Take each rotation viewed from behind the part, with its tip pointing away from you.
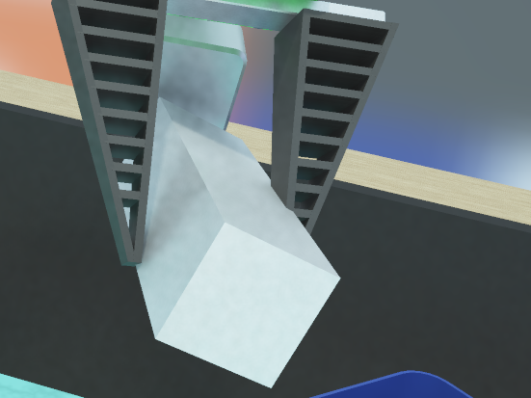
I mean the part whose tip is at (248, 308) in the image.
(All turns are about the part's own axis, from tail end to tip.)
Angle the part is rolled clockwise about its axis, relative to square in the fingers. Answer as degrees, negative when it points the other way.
-20
